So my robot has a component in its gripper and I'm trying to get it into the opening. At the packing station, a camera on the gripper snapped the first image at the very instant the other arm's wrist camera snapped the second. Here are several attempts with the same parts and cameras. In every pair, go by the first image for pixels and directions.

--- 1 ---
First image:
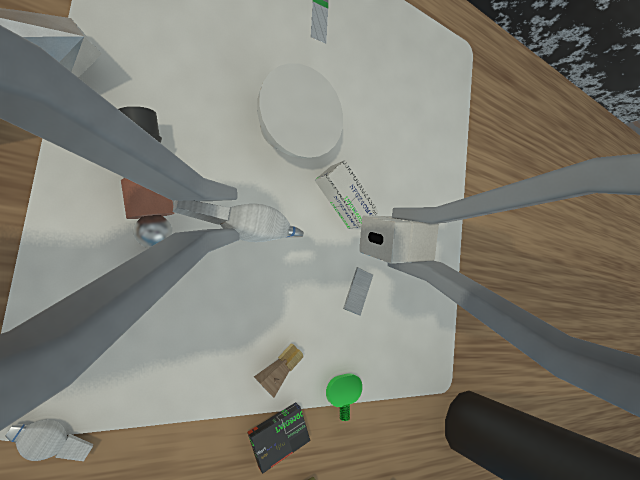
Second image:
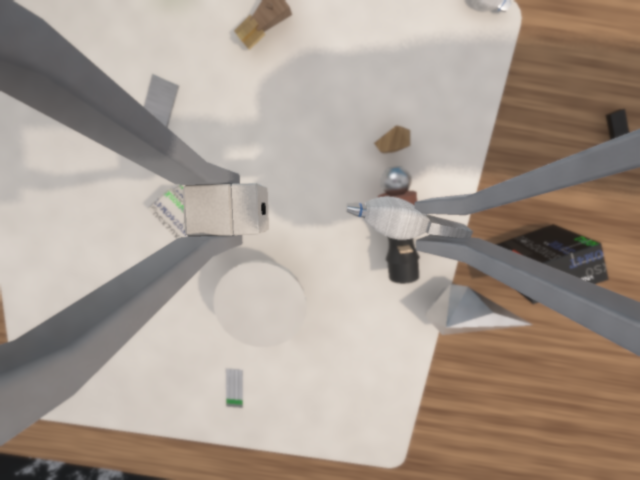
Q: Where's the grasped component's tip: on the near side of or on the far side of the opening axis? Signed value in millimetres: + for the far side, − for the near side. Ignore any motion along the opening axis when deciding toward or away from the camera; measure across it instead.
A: 9
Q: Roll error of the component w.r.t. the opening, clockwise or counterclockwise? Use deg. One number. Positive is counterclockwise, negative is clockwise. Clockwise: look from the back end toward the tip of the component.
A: 15
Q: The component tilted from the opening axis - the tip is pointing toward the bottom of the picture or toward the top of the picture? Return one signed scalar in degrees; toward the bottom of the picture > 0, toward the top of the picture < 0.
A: 13
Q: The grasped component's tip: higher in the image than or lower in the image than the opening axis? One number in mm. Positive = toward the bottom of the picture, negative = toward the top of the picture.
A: -2
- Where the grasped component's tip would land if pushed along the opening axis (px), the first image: (362, 233)

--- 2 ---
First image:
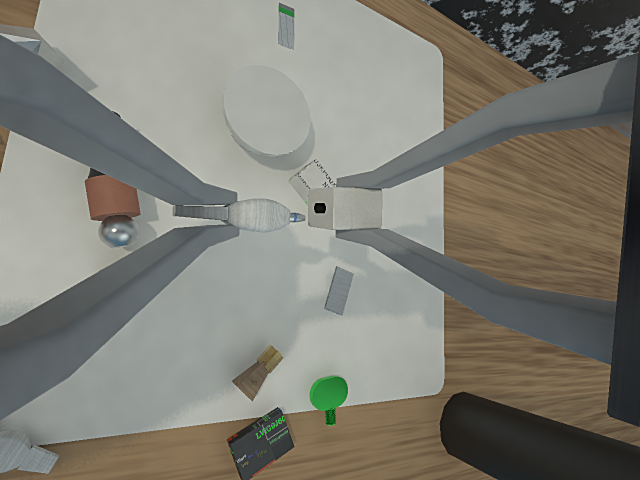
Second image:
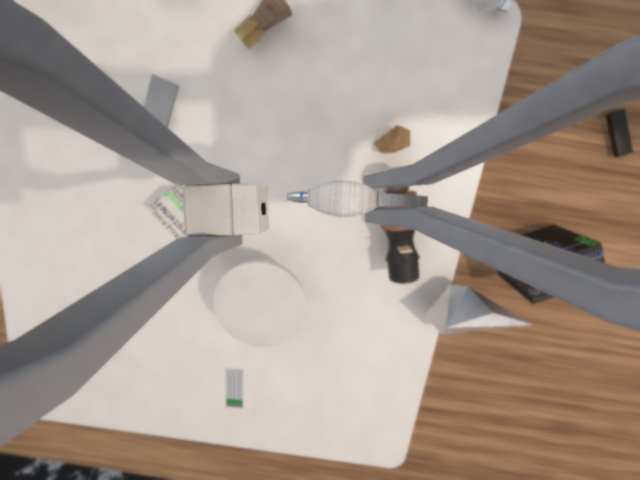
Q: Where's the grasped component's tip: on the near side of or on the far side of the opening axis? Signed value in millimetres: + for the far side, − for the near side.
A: -2
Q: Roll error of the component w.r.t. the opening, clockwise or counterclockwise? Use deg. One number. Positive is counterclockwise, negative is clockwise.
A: 2
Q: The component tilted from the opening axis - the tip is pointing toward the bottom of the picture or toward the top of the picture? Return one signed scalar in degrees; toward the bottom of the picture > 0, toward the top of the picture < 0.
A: 3
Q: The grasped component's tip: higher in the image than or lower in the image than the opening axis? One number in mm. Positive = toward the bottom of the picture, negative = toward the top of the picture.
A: 4
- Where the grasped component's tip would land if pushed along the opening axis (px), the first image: (321, 217)
